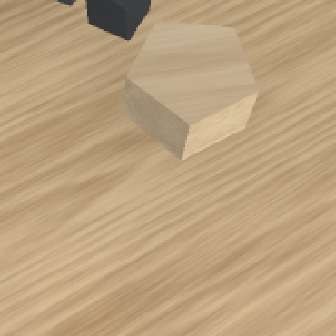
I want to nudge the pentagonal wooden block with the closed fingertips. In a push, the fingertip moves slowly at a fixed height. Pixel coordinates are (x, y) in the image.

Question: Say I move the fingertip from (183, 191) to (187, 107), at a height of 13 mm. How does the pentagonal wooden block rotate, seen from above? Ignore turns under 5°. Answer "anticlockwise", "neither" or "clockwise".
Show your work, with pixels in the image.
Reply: In the image, it goes mostly up.
The center of mass is at (188, 86). Projected to the push's height, it's at (190, 80).
The push's line passes through the center of mass.
Pushing up, through the center of mass, slides it with almost no turn.
Answer: neither
